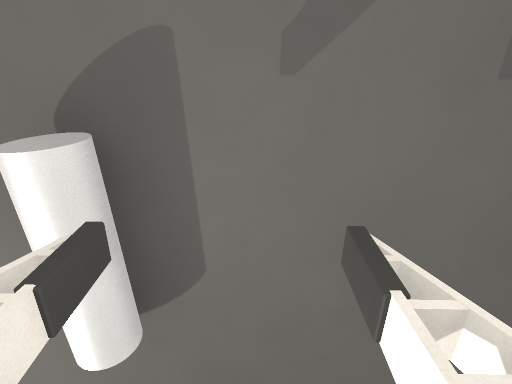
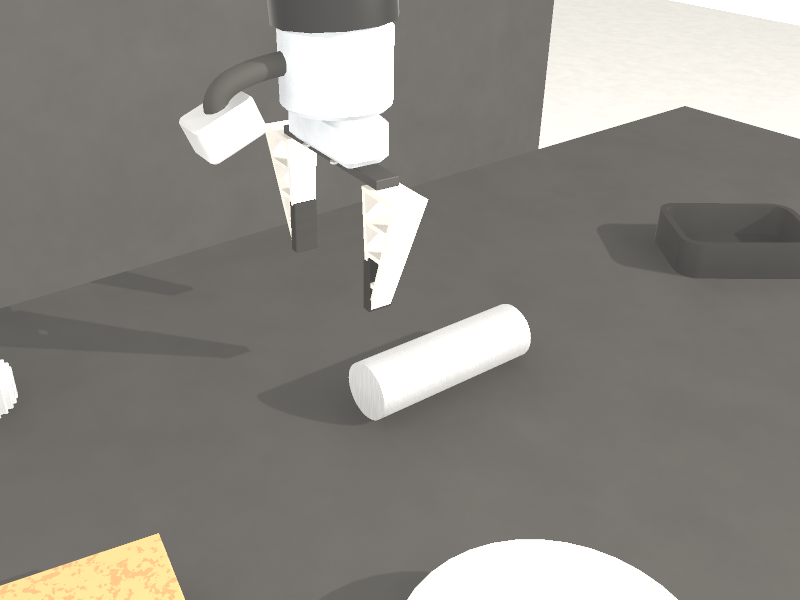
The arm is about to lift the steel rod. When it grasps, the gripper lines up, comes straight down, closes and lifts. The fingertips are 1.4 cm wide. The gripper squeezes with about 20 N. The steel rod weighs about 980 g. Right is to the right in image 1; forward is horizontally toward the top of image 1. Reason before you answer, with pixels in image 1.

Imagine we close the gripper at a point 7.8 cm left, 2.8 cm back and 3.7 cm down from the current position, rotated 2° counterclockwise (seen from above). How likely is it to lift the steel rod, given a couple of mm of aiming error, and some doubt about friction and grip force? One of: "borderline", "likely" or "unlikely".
Open fingertips: (1, 252) and (169, 250)
Their height above the table: 1.5 cm
Way in: clear.
The fingers overlap it by 2.2 cm from their tips.
Width at the pads: 3.6 cm
Once gripped, the pads press on it head-on.
Weight: about 980 g
Center of mass: (82, 256), 0.1 cm horizontally from the middle of where it's gripped
The pads can hold that.
Answer: likely
